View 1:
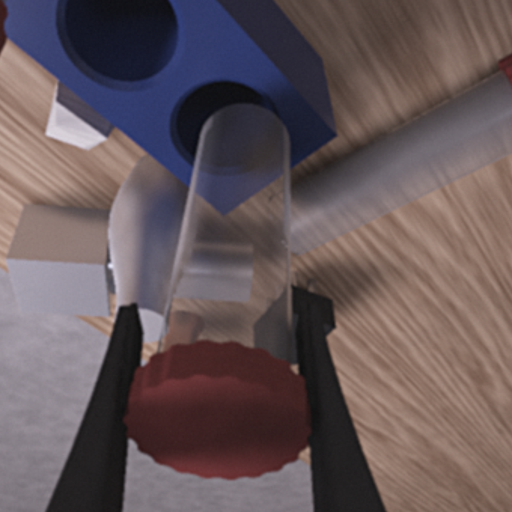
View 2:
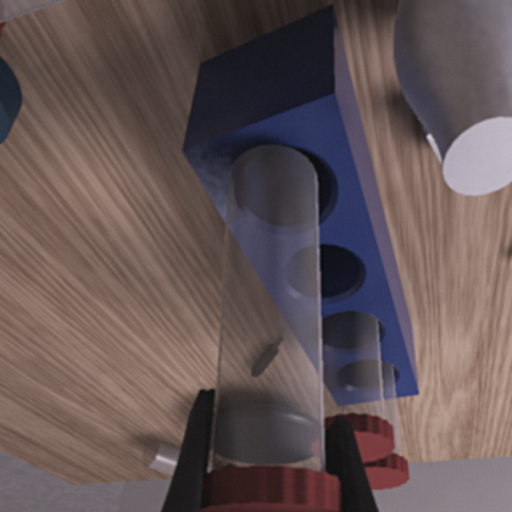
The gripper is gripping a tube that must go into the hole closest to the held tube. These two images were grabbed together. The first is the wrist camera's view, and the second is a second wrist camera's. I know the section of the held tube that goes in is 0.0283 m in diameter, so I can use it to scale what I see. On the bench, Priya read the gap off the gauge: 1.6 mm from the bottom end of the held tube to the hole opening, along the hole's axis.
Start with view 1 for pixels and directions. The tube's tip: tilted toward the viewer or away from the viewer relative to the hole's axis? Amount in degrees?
Away, 5.1 degrees

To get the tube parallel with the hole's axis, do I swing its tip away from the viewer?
No

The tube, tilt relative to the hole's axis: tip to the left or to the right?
Right

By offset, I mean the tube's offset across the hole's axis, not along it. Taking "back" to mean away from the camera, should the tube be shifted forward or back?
forward

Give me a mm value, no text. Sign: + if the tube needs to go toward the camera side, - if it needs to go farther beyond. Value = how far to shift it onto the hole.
4.3
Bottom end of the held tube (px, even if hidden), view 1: [244, 144]
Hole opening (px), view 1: [225, 130]
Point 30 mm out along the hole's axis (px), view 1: [224, 192]
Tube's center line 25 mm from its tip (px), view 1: [240, 190]
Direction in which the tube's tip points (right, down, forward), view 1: [0.07, -0.71, 0.70]
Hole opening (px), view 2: [286, 194]
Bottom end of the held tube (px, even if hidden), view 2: [273, 181]
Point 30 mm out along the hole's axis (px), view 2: [282, 261]
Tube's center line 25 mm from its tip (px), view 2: [272, 244]
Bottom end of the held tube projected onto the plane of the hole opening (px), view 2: [273, 177]
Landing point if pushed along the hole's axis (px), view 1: [244, 141]
